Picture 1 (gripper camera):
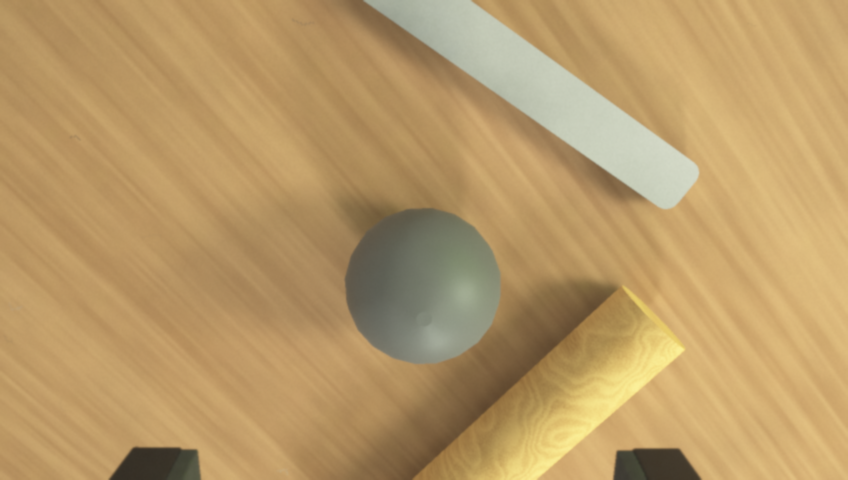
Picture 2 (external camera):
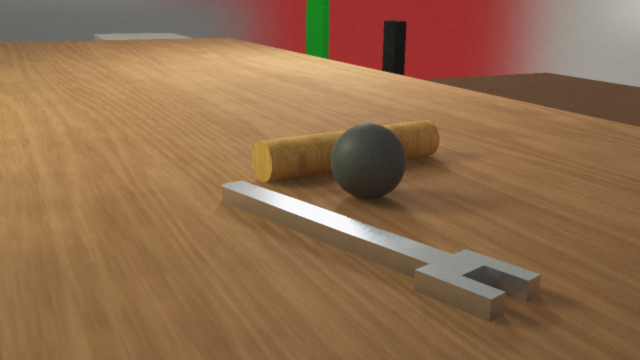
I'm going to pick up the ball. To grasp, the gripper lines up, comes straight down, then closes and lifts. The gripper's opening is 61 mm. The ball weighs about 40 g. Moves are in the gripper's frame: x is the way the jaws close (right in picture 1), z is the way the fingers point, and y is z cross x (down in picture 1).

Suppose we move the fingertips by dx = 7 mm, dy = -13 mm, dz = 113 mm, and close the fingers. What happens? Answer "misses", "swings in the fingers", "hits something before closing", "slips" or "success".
misses
